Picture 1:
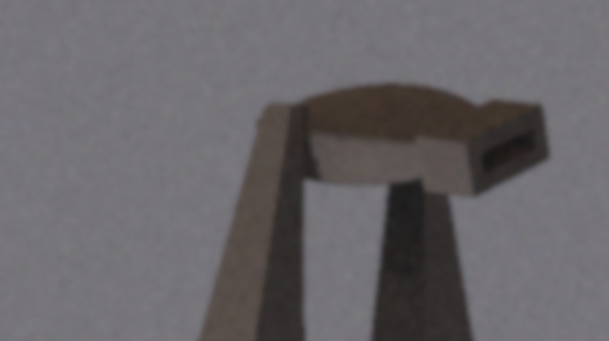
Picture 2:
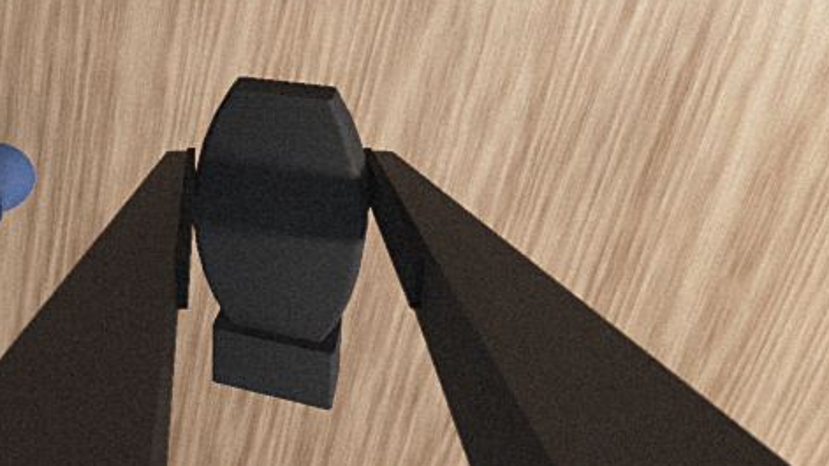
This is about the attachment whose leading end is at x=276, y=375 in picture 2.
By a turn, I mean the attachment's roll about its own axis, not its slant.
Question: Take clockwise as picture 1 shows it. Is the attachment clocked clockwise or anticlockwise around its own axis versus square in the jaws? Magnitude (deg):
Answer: 18° anticlockwise
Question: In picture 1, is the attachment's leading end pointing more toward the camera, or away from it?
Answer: toward
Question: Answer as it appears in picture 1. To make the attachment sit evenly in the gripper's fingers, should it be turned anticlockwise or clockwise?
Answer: clockwise
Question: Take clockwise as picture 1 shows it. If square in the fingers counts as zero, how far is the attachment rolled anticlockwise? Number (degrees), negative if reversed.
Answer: 18
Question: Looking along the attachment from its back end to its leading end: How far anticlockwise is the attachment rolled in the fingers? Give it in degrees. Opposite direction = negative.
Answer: -18
